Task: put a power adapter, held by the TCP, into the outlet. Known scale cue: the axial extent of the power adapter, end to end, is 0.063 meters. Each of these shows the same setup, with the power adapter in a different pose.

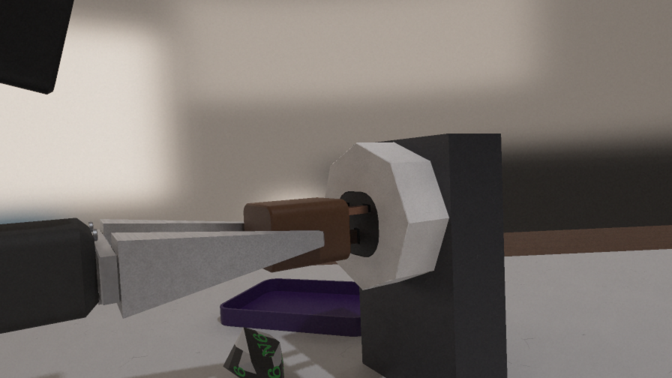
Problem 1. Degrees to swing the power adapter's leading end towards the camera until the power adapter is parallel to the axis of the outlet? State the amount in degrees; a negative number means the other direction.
0

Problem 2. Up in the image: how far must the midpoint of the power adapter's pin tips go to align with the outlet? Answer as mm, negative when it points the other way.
0

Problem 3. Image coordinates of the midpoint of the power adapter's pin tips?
x=355, y=223

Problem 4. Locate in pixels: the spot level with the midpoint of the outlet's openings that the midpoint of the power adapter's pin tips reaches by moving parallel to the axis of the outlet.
x=356, y=223

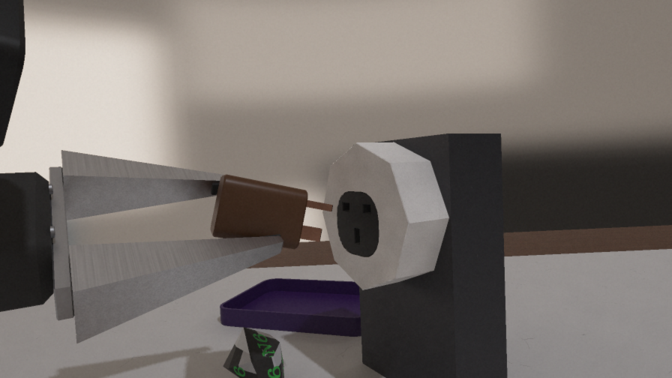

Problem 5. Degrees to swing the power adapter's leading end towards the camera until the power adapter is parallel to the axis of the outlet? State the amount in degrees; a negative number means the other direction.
-12

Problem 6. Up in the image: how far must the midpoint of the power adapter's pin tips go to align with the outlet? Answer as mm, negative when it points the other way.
-3

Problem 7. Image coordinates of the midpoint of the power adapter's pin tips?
x=322, y=222

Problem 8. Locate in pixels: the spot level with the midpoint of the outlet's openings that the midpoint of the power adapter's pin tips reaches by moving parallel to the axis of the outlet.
x=347, y=219
